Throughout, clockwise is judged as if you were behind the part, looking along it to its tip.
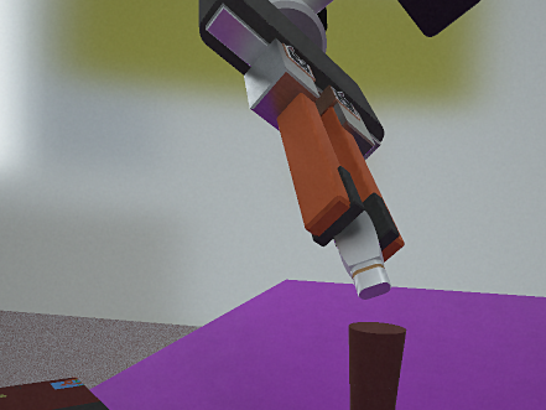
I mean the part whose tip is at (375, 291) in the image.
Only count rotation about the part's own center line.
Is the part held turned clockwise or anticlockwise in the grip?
Anticlockwise
